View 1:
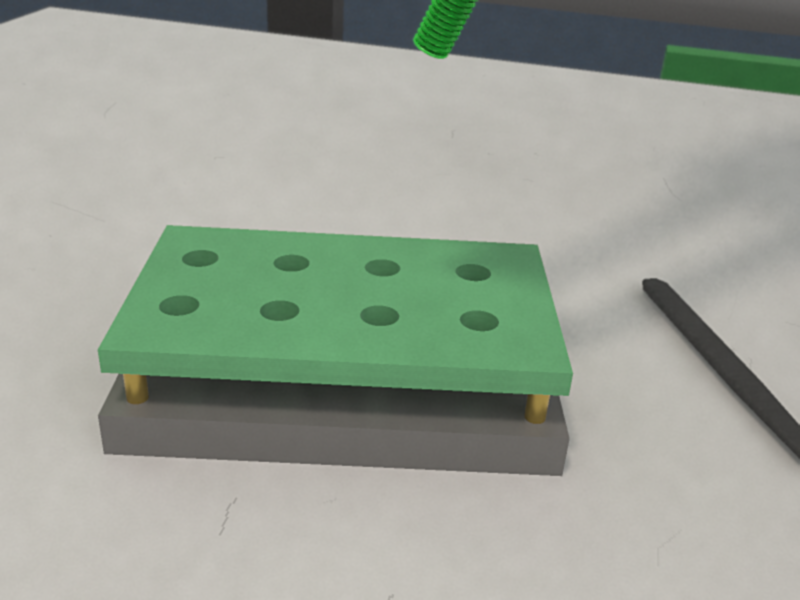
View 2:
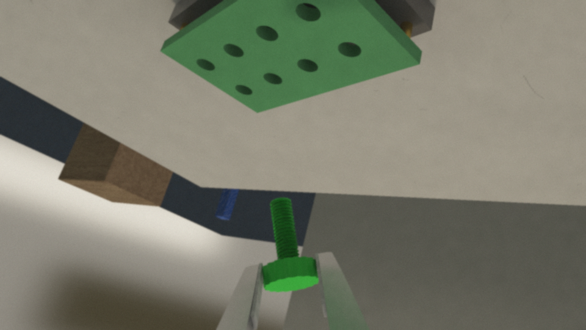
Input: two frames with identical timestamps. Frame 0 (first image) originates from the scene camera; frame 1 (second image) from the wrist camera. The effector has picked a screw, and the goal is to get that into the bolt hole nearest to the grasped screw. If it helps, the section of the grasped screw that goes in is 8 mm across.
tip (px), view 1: x=430, y=48
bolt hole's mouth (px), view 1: x=379, y=315
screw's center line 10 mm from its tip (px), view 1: x=452, y=4
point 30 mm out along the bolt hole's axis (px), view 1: x=385, y=199
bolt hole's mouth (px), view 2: x=307, y=65
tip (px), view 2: x=280, y=201
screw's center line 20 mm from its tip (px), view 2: x=287, y=254
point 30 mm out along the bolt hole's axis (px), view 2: x=290, y=126
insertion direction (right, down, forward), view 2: [0.25, -0.91, 0.34]
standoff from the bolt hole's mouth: 63.2 mm
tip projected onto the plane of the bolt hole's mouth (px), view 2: x=319, y=60
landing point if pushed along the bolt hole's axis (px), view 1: x=411, y=315
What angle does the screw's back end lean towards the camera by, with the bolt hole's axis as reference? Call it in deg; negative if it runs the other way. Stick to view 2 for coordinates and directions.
11.9
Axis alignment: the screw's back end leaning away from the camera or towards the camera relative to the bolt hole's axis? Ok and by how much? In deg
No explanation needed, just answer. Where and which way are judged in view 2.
11.9 degrees towards
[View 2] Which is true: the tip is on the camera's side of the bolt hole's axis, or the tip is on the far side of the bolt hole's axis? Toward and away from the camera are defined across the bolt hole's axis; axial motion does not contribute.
camera's side
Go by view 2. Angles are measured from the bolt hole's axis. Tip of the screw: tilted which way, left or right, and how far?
21.1° to the left
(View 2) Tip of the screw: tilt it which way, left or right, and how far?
21.1° to the right
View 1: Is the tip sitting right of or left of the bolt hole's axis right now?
right
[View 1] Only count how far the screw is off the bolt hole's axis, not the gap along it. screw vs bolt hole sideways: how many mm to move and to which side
7.5 mm, left
